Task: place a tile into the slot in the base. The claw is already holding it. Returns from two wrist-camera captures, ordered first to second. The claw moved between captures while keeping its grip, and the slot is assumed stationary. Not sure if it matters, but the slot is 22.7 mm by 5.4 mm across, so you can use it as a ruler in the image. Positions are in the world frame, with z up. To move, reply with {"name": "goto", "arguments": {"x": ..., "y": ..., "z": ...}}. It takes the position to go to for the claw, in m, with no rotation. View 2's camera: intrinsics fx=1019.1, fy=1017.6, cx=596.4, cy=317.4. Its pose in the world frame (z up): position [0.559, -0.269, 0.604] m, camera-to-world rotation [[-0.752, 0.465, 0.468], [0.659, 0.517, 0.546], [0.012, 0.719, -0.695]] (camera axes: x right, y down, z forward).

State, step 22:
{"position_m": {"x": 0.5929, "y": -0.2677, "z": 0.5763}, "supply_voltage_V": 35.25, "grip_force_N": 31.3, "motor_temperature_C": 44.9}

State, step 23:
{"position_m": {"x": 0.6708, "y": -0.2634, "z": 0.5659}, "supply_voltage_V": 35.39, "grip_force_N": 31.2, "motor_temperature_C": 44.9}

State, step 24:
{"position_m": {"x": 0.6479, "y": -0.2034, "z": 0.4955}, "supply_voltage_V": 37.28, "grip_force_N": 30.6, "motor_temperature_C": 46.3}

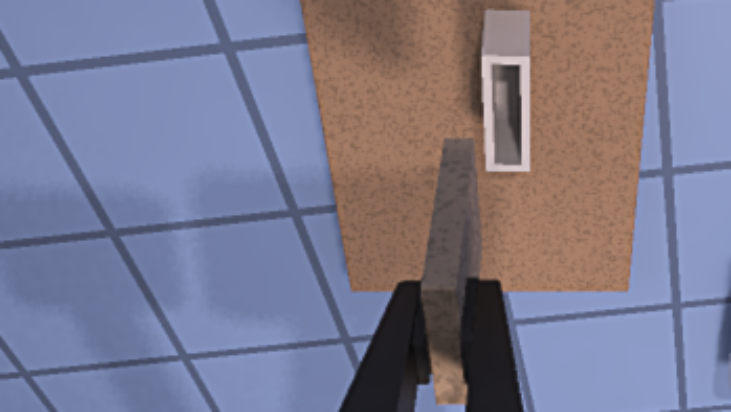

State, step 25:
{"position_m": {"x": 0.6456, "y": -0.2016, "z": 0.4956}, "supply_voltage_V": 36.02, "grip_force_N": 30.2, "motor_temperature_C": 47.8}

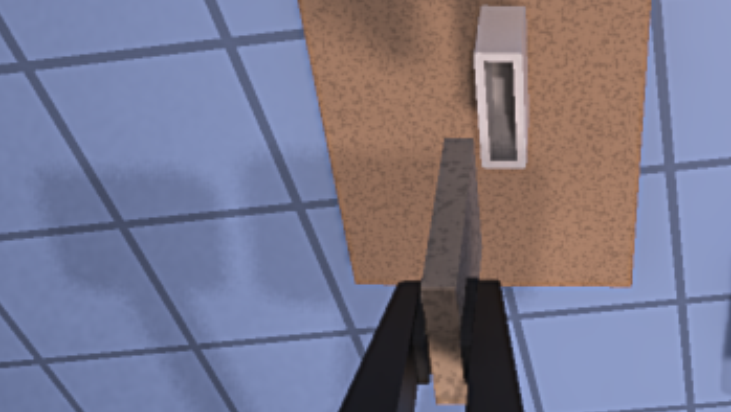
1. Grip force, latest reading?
30.2 N
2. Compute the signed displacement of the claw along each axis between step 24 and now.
{"x": -0.0023, "y": 0.0018, "z": 0.0001}
